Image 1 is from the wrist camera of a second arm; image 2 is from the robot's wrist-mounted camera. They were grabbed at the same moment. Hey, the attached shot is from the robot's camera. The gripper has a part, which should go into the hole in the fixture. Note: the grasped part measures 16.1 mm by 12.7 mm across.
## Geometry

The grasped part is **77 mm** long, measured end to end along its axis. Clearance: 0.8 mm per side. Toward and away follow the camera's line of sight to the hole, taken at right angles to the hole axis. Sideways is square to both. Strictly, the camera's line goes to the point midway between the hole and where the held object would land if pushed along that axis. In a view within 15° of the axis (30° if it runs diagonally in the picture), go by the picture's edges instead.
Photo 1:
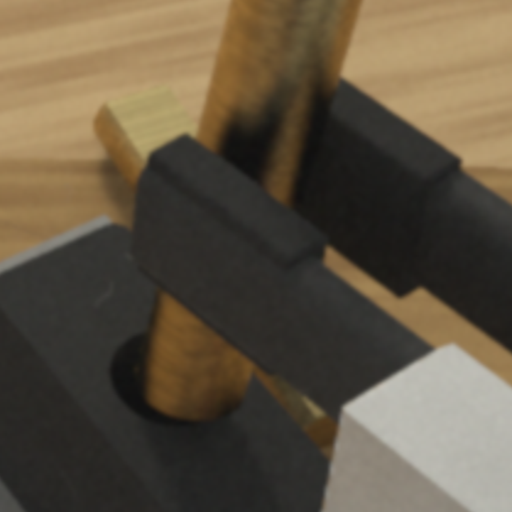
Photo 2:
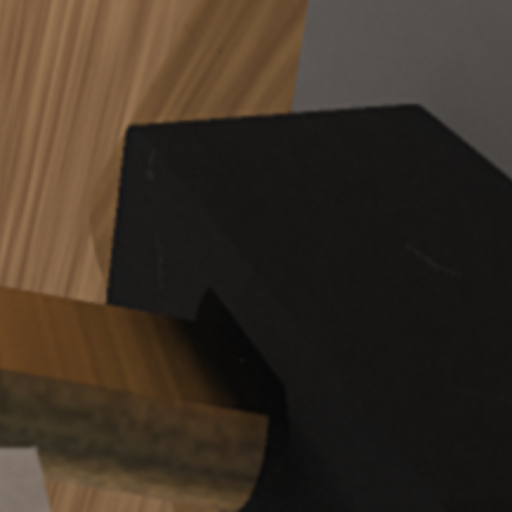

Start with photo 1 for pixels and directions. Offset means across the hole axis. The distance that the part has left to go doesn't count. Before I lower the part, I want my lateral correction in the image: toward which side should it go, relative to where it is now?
The left.
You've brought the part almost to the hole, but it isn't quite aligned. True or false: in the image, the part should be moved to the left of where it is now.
True
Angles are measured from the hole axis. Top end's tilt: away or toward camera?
away
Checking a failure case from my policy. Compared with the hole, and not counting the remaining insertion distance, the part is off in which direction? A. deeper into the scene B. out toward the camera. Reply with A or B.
B
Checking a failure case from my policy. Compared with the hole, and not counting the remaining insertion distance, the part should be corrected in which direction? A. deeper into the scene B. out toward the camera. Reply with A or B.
A
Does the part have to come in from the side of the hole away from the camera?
No
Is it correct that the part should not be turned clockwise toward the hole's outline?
No
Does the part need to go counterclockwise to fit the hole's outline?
No
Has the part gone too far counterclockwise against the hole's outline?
Yes
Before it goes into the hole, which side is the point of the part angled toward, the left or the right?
It's angled toward the right.
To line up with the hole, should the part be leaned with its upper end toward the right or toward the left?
Its upper end should be leaned toward the right.
